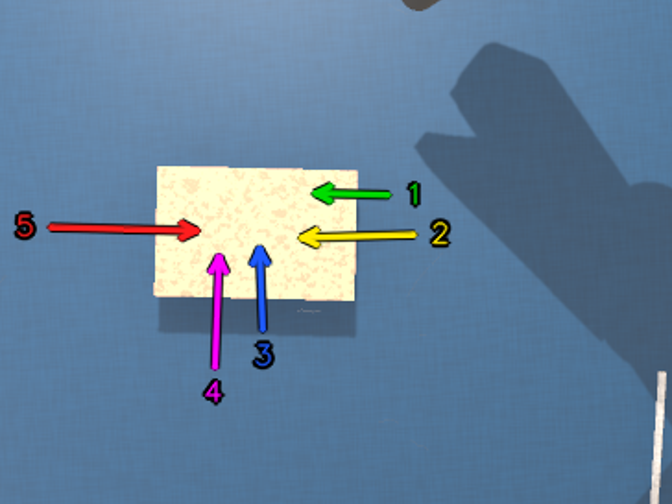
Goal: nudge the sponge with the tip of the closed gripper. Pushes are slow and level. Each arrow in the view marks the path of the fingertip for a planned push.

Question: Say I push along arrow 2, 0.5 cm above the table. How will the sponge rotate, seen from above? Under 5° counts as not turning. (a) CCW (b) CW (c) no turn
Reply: c
